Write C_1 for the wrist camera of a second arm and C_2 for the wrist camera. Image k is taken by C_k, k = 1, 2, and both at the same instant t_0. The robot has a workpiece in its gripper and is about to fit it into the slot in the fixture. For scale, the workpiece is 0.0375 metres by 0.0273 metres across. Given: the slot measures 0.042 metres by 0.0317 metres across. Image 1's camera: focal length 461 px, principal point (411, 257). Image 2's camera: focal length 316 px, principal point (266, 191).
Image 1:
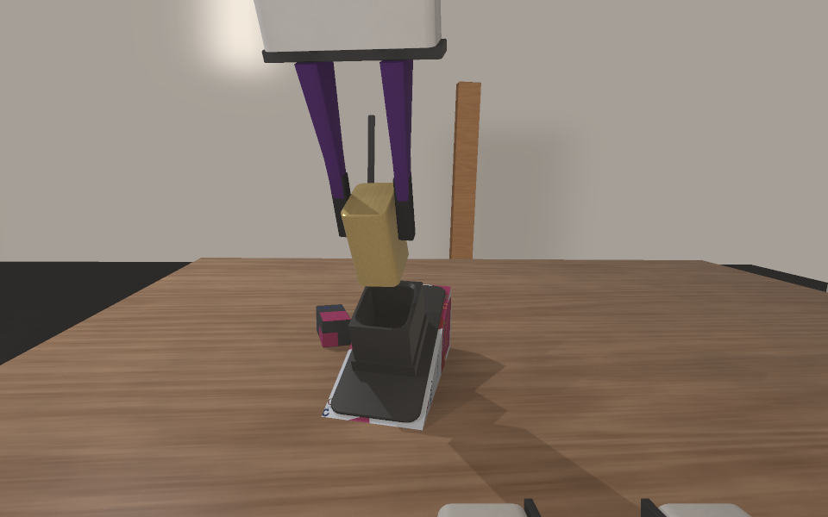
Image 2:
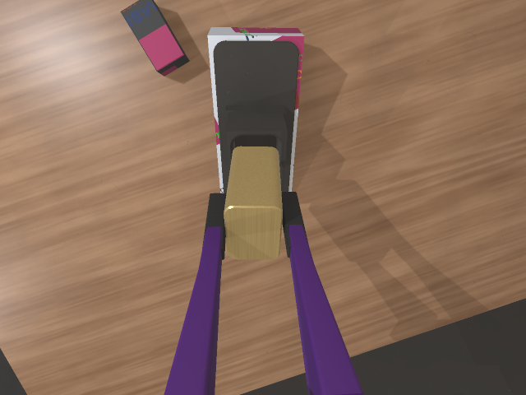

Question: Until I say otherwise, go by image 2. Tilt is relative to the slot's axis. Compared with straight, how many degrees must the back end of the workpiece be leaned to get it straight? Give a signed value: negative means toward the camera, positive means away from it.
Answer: -2.5°

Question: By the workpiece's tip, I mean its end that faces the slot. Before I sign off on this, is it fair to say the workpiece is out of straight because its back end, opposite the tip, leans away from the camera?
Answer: Yes

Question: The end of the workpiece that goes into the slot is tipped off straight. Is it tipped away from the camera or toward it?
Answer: toward

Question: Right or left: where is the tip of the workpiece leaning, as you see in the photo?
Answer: right

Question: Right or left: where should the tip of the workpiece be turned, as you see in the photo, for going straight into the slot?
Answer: left

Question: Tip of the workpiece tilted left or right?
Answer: Right

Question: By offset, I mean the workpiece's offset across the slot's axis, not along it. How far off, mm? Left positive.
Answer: 1.3 mm

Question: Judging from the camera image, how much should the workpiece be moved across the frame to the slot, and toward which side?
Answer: 1.3 mm toward the right

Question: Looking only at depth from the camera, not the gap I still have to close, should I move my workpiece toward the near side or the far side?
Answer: Toward the far side.

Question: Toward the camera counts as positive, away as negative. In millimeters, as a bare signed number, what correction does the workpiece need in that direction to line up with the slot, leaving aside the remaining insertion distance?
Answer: -8.1
